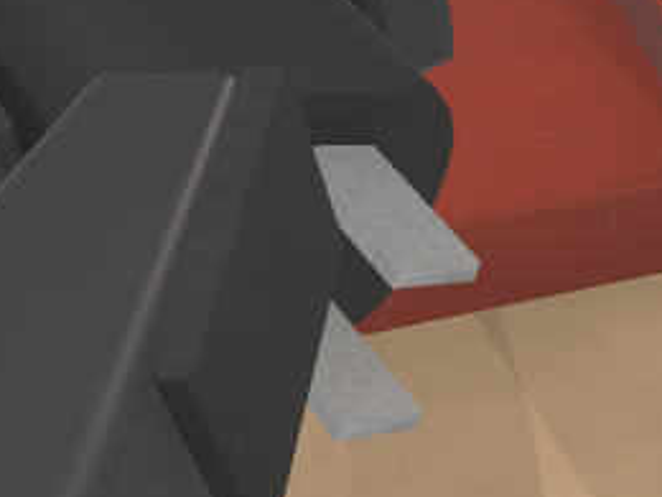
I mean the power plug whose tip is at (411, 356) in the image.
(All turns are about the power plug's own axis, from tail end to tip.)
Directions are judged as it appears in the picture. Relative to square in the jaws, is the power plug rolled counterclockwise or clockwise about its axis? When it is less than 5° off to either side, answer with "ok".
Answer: clockwise

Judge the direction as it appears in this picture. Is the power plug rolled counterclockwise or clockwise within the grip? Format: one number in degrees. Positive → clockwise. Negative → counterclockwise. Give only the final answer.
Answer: 26

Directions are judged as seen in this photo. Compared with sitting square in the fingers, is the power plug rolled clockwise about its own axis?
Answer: yes
